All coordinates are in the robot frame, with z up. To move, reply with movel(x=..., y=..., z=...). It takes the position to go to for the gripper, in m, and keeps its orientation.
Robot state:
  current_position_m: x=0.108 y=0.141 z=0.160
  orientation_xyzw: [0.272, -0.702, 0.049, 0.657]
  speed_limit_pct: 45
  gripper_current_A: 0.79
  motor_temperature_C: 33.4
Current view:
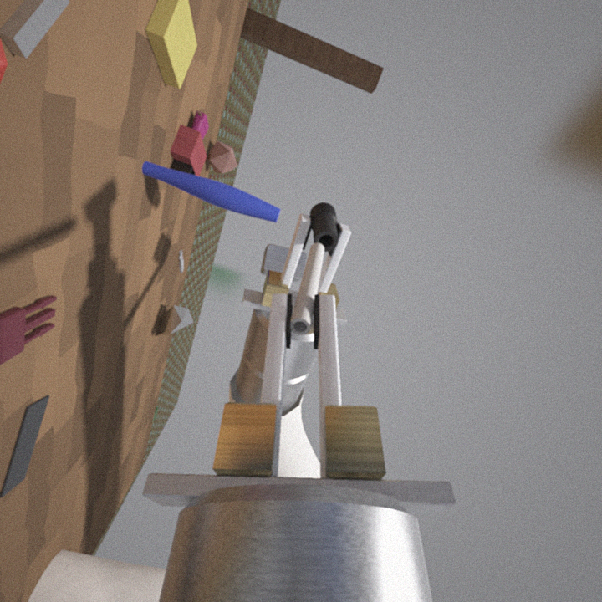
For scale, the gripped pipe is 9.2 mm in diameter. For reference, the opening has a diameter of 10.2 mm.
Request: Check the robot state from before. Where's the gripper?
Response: x=0.108 y=0.141 z=0.160
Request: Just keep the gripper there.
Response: movel(x=0.108, y=0.141, z=0.160)
